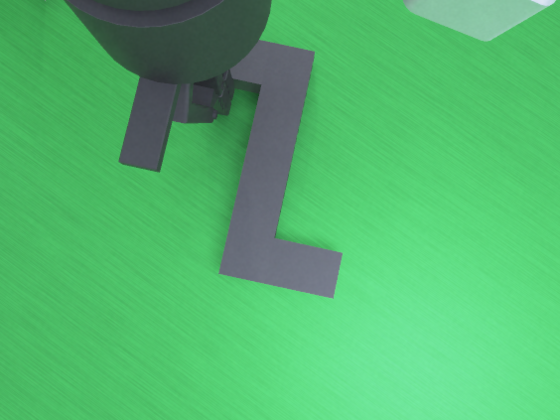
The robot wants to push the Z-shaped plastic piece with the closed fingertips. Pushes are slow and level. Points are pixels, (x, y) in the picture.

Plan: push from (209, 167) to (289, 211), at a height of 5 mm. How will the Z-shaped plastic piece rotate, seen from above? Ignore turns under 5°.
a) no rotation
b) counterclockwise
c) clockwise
b
